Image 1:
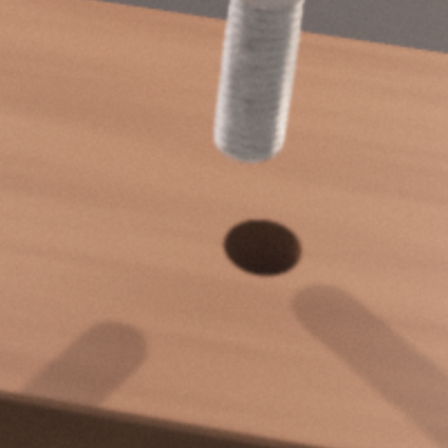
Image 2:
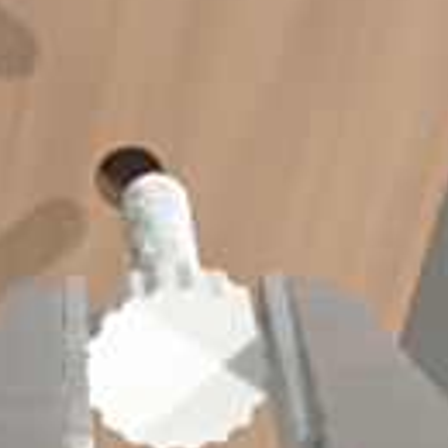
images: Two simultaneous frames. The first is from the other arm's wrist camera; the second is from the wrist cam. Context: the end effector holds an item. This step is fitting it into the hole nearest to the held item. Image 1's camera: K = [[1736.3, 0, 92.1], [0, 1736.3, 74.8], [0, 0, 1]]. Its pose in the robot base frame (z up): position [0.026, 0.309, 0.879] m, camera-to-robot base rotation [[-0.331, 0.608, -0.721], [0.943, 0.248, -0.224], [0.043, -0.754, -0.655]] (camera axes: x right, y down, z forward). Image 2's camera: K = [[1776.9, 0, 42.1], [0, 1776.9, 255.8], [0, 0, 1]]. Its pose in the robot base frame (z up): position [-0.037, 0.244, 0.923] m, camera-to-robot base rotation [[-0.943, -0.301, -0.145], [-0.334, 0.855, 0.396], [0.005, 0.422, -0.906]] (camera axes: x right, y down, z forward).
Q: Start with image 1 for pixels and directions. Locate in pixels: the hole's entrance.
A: [262, 247]
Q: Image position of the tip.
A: [248, 140]
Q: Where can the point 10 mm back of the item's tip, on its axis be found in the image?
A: [262, 33]
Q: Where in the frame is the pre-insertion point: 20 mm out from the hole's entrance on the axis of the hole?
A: [294, 40]
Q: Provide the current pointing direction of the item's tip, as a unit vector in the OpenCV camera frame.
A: [-0.04, 0.75, 0.66]
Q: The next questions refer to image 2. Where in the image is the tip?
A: [154, 201]
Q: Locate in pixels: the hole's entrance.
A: [129, 178]
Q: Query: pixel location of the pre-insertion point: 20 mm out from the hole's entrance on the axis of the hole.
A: [143, 283]
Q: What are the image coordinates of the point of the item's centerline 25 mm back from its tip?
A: [174, 350]
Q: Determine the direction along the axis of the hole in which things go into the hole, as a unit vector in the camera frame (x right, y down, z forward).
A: [-0.01, -0.42, 0.91]
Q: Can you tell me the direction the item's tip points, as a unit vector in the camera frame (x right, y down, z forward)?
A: [0.00, -0.42, 0.91]
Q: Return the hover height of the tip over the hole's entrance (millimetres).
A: 9.4 mm
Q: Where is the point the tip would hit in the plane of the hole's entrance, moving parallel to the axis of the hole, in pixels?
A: [147, 157]
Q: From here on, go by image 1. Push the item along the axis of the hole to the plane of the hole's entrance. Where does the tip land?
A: [235, 232]
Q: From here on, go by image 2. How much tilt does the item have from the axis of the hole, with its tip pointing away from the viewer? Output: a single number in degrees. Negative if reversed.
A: 0
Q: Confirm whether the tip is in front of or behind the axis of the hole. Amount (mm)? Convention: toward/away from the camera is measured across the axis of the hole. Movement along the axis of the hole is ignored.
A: in front, 1.7 mm
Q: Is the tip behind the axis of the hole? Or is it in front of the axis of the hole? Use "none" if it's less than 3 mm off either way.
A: none
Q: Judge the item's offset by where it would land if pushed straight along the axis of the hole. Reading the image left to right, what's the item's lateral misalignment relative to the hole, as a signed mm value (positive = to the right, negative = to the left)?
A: +1.7 mm
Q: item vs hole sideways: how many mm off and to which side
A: 1.7 mm, right
